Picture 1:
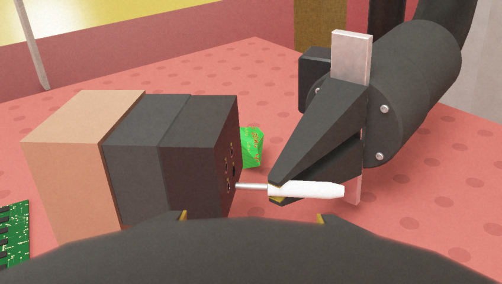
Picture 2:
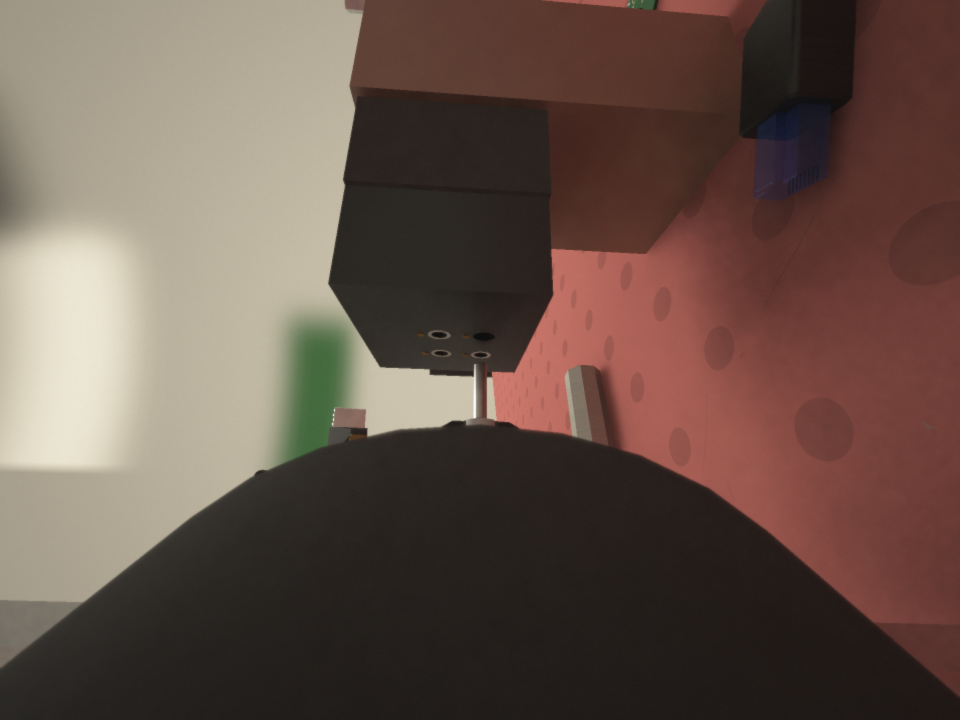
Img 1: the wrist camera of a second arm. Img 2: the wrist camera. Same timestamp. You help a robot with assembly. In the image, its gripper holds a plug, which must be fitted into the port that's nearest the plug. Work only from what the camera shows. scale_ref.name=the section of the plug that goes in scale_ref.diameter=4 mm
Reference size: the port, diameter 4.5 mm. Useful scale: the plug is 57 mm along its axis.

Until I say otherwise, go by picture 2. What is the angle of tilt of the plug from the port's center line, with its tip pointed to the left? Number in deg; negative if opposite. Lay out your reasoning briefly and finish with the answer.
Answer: Tip at [480, 363]
10 mm back along its center line: [480, 394]
If it were straight, that would be at [479, 394]
The difference has a component of 0.5 px to the right
At about 3.28 px/mm, that's 0.5 / 3.28 = 0.2 mm
Its tail end leans asin(0.2 / 10) = 1° that way, so its tip points to the left
=> +1

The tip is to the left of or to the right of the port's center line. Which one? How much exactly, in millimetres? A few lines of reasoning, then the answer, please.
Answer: Tip at [480, 363], port at [480, 354]
Gap along the axis ≈ 3.3 mm
Pushed straight in, it lands at [480, 353]
Its miss has a component of 0.2 px to the right
Scale that way ≈ 3.15 px/mm
Offset = 0.2 / 3.15 = 0.1 mm
=> 0.1 mm right

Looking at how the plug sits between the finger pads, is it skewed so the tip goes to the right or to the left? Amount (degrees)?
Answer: 1 degree left

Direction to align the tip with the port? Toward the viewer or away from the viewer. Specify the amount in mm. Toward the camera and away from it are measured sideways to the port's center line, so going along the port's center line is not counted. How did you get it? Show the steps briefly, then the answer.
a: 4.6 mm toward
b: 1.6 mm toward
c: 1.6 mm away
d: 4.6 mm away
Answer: Picture 2: tip at [480, 363], port at [480, 354]
Picture 1: tip at [235, 185], port at [228, 187]
Let g be the gap along the axis, d the offset away from picture 2's camera, and s the offset to the right in picture 2
s ≈ 0.1 mm
In picture 2 it looks 2.6 mm out along the axis: 0.94 g + 0.34 d = 2.6
In picture 1 it looks -0.9 mm across the axis (down is positive): 0.63 d + 0.77 s = -0.9
Solving: g = 3.3 mm, d = -1.6 mm
=> c
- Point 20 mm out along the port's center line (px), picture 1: [265, 188]
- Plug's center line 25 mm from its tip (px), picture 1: [281, 188]
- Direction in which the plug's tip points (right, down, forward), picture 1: [-0.99, -0.03, 0.16]
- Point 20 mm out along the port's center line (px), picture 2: [479, 417]
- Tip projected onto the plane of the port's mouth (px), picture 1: [228, 185]

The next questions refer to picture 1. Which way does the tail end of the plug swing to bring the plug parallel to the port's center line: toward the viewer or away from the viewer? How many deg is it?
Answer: 1 degree toward

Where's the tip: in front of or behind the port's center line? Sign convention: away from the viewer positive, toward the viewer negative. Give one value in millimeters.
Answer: +1.2
